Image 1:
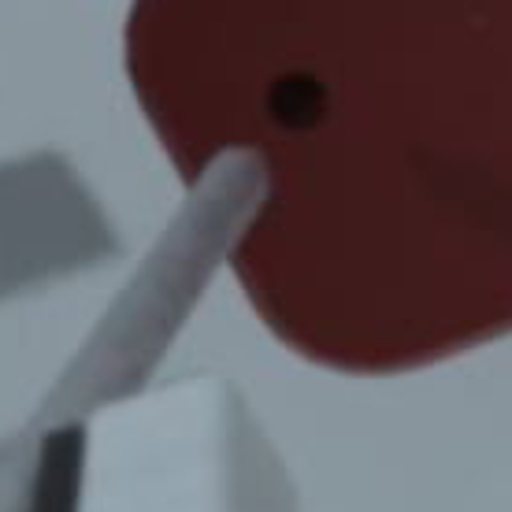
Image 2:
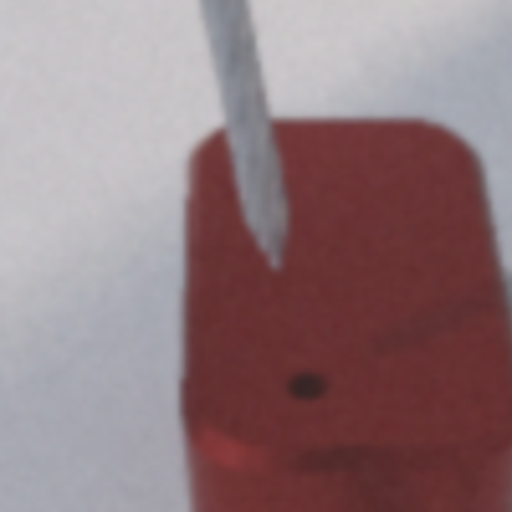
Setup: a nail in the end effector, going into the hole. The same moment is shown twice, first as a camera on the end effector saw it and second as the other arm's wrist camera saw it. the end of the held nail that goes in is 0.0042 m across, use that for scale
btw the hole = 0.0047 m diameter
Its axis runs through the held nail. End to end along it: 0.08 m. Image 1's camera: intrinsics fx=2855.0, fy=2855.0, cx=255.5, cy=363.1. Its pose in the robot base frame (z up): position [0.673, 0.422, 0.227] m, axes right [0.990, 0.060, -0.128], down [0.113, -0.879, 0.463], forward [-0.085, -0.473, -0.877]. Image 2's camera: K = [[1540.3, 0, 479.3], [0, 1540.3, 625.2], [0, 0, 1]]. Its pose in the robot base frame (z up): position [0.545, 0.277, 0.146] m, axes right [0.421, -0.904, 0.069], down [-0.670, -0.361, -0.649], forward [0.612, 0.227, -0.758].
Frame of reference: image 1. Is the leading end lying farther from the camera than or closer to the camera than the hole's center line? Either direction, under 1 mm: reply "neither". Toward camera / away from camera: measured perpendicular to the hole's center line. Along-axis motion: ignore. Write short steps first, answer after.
Image 1: leading end at x=256, y=152, hole at x=297, y=101
Image 2: leading end at x=277, y=267, hole at x=307, y=386
Let g be the gap along the axis, d the offset away from image 1's camera, and s the offset to the right in image 1
s ≈ -1.7 mm
In image 1 it looks 4.0 mm out along the axis: 0.4 g + 0.92 d + 0.01 s = 4.0
In image 2 it looks 11.8 mm out along the axis: 0.76 g - 0.44 d + 0.48 s = 11.8
Solving: g = 15.3 mm, d = -2.3 mm
=> closer
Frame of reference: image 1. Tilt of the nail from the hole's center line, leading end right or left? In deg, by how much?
5° right
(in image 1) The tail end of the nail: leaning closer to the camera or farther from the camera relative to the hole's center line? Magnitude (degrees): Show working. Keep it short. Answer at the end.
If it were straight, the nail would be seen about 25° from end-on
It's seen about 20° from end-on
Its tail end leans 25 - 20 = 5° closer to the camera, so its leading end points farther from the camera
=> 5° closer
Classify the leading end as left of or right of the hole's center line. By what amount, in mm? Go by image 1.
1.7 mm left
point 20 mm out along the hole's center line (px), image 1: x=262, y=216
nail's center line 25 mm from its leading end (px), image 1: x=176, y=271
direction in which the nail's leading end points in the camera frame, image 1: [0.19, -0.35, 0.92]
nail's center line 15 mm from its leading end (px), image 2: x=251, y=136
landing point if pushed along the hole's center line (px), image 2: x=281, y=384
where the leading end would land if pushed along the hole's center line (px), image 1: x=283, y=67
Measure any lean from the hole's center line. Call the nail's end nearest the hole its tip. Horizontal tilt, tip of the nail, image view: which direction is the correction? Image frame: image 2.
Left
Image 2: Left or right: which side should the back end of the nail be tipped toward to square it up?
Right
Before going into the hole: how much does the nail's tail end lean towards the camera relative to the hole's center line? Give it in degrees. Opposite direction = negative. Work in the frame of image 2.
0
